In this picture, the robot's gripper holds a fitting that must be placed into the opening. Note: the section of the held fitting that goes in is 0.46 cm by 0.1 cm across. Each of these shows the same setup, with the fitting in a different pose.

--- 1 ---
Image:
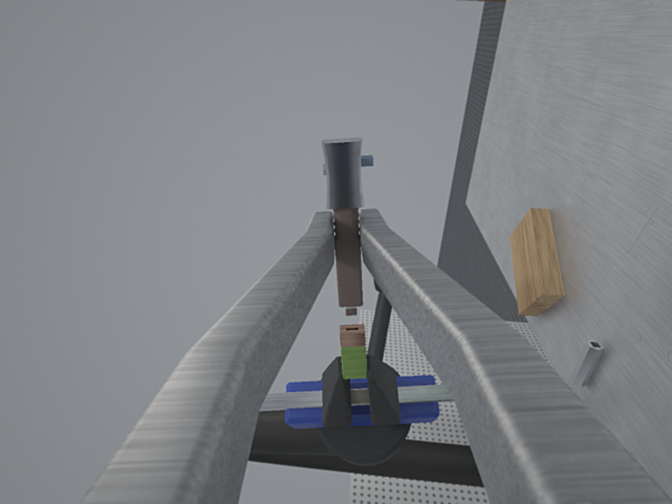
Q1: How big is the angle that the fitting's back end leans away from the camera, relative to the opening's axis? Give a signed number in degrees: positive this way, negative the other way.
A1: 0.0
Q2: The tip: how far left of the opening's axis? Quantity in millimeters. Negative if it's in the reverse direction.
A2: 0.0
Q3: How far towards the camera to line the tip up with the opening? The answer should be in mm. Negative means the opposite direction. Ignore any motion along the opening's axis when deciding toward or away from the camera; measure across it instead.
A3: 0.0

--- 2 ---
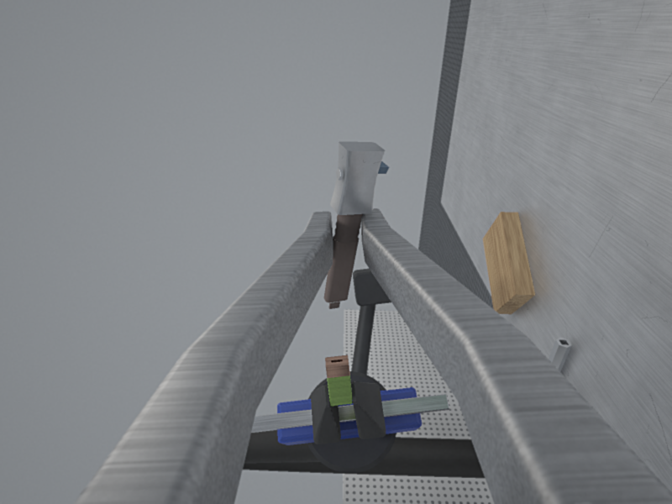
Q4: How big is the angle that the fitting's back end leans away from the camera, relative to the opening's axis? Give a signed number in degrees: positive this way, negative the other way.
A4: -8.7
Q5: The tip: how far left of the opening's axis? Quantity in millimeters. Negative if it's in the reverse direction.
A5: -1.2
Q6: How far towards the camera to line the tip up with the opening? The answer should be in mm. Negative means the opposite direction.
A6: -1.0

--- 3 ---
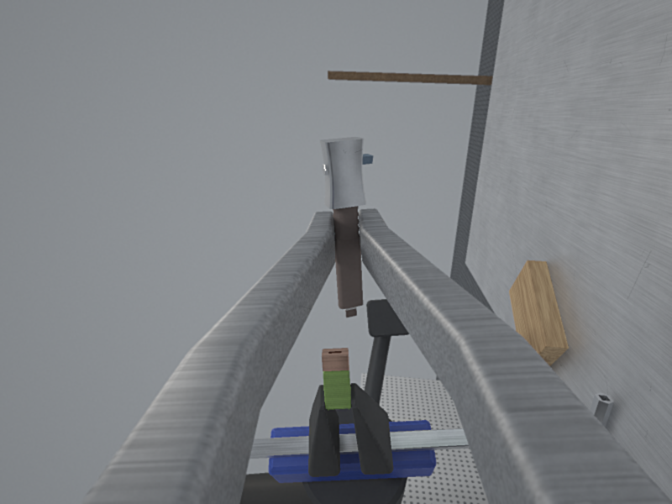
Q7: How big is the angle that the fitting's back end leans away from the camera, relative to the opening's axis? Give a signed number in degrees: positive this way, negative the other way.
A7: -7.7
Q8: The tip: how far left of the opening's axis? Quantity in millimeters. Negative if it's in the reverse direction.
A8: -7.4
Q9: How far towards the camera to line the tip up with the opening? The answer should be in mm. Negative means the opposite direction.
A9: 7.2

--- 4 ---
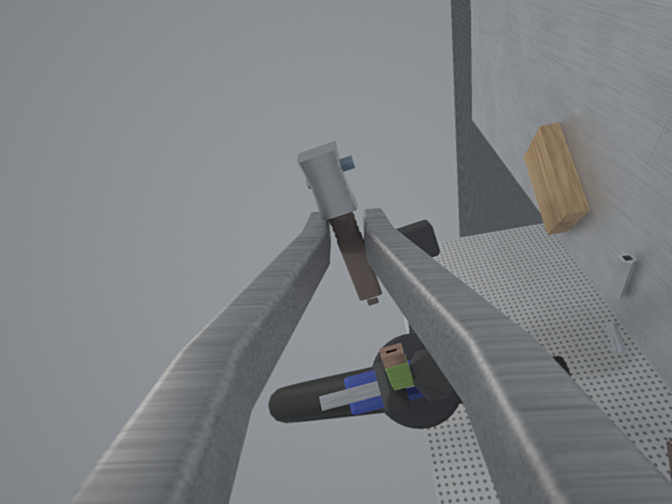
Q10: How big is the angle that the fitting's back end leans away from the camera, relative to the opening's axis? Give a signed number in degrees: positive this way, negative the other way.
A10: 0.0
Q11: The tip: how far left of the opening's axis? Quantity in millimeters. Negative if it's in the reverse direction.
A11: 0.1
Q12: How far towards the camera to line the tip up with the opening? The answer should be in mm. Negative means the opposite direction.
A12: 0.2

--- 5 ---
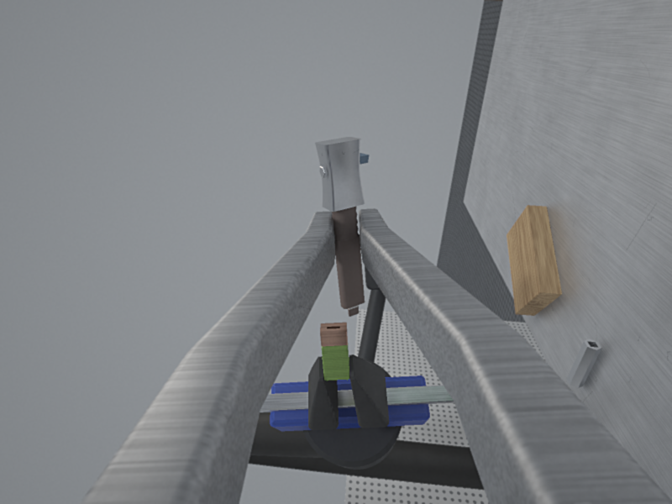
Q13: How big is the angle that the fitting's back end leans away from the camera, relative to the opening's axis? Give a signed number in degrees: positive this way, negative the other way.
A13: -0.1
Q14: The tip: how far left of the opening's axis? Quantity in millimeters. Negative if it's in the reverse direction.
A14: -8.4
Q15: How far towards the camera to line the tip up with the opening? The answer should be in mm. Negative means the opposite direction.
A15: 7.2

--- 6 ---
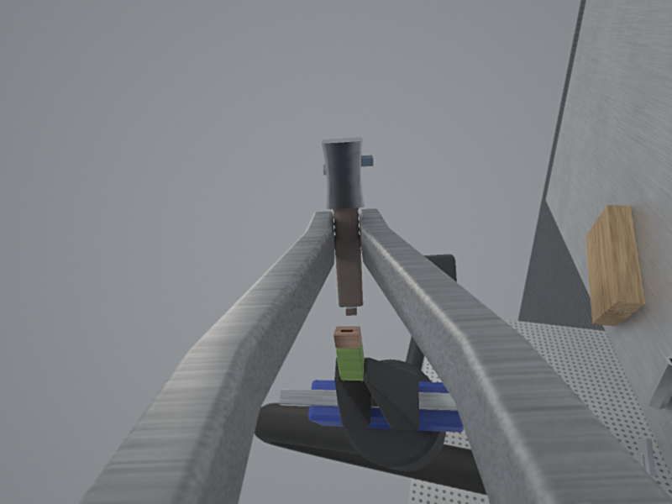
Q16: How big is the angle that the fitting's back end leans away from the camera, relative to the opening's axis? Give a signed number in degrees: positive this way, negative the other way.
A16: -1.2
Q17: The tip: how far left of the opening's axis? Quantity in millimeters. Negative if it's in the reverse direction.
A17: -2.8
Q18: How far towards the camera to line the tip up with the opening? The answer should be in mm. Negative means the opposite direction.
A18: -0.9

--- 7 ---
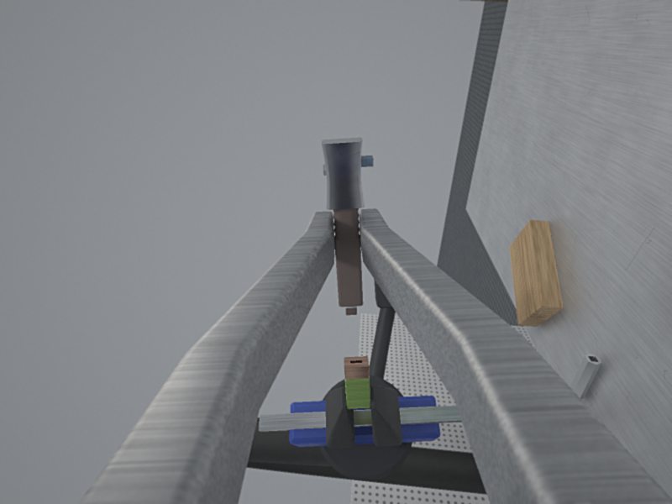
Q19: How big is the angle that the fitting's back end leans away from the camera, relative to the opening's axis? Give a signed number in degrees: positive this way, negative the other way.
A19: -0.4
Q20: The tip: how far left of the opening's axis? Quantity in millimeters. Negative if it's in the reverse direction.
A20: 0.9
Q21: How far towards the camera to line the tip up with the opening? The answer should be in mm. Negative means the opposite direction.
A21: 1.4

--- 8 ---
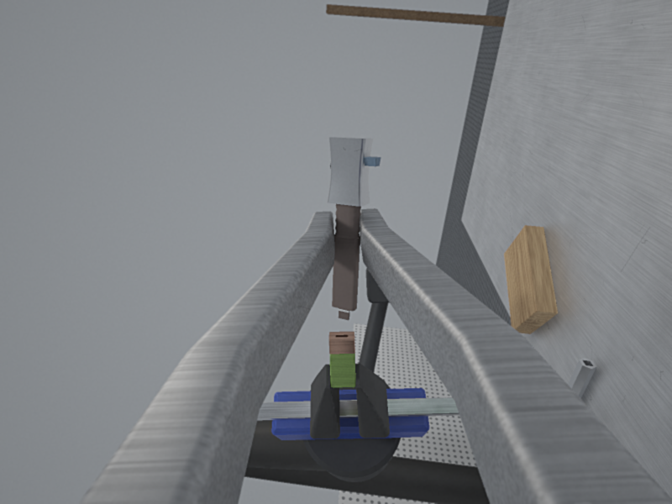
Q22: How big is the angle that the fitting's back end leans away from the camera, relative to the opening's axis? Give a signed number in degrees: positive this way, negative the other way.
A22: 4.1
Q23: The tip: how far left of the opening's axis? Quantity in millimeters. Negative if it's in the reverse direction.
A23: -1.0
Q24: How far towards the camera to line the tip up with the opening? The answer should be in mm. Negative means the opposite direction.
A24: -0.9
